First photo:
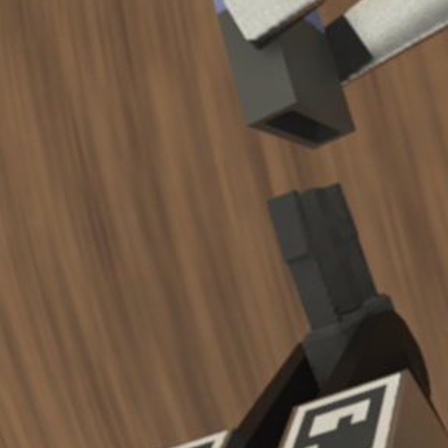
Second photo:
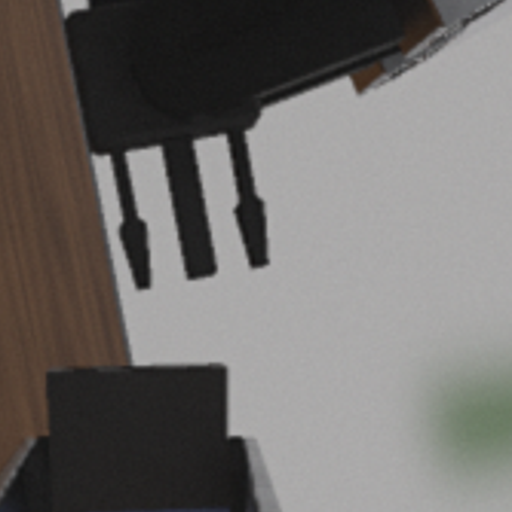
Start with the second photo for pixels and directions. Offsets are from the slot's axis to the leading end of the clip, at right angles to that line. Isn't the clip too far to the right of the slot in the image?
Yes
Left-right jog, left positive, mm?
12 mm
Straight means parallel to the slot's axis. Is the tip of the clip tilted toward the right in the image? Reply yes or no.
yes
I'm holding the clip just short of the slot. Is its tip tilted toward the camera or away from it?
Toward the camera.
